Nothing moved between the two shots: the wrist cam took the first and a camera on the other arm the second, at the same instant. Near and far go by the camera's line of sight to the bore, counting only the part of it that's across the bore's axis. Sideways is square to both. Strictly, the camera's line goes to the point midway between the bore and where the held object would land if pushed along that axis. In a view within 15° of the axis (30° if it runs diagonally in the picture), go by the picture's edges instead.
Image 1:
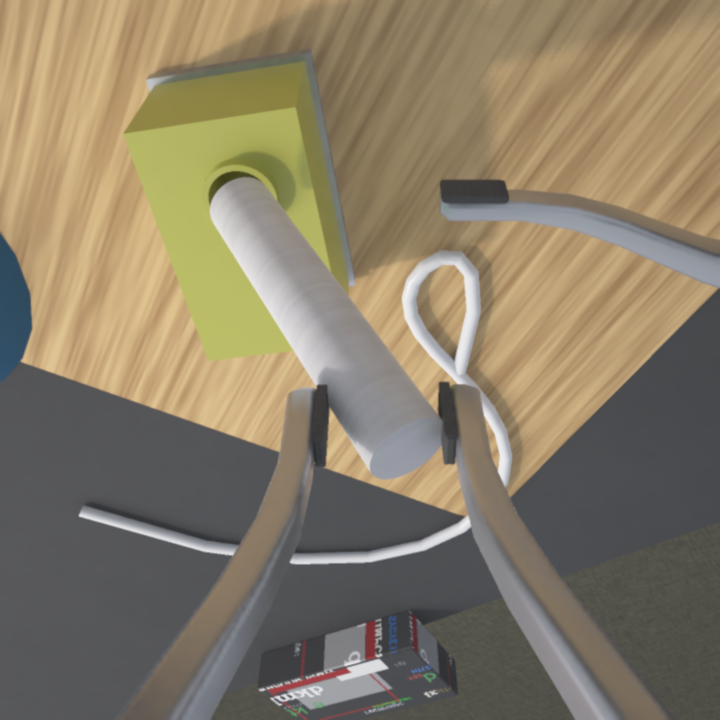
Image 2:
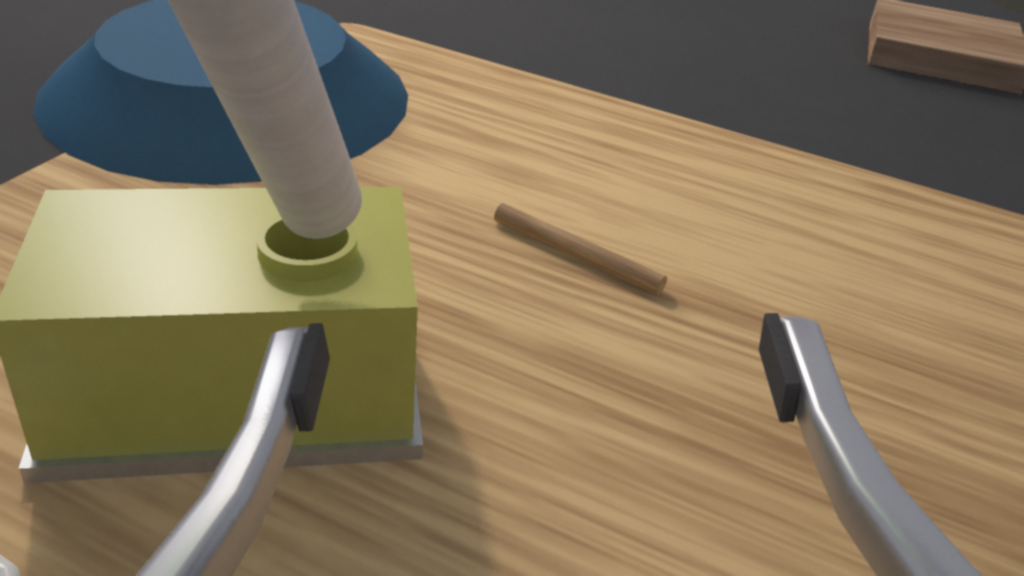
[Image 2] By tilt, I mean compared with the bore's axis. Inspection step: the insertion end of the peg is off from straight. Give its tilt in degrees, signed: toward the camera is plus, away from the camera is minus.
-27°
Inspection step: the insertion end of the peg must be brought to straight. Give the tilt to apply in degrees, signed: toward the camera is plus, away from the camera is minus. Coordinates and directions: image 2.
27°
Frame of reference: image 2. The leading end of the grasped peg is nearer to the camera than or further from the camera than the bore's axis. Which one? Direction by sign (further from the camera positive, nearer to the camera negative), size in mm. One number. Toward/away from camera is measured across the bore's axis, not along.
-2.3
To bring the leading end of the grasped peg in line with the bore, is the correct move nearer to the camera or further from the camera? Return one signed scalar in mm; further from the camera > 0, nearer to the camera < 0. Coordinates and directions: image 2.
2.3
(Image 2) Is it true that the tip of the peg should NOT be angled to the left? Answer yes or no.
no
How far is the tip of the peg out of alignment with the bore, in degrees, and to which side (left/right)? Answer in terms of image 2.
12 degrees, right
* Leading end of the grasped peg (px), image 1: (240, 206)
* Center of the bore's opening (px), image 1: (239, 200)
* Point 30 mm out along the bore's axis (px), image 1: (220, 267)
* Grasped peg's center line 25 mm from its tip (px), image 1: (284, 269)
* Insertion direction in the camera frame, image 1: [0.01, -0.64, 0.77]
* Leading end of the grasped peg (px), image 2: (320, 201)
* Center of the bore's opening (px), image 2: (307, 236)
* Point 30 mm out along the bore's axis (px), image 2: (299, 84)
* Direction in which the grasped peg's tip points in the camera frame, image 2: [0.04, 0.43, 0.90]
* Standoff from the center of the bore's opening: 8.8 mm
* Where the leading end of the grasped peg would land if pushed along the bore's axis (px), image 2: (322, 243)
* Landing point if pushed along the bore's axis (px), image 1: (245, 188)
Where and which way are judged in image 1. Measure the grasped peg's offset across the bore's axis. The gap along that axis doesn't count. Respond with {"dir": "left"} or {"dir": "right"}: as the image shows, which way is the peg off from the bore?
{"dir": "right"}
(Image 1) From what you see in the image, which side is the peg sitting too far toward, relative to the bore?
The right
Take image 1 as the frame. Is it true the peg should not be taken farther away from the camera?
No
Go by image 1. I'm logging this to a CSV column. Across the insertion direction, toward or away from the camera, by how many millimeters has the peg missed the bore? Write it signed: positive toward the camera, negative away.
3.4
